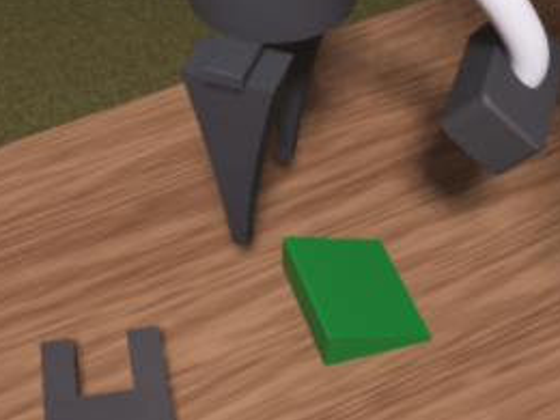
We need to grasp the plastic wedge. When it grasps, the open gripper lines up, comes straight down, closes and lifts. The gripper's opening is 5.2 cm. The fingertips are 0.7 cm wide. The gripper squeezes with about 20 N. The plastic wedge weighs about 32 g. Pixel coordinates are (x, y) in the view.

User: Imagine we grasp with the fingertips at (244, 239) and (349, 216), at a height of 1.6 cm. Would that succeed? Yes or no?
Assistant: No
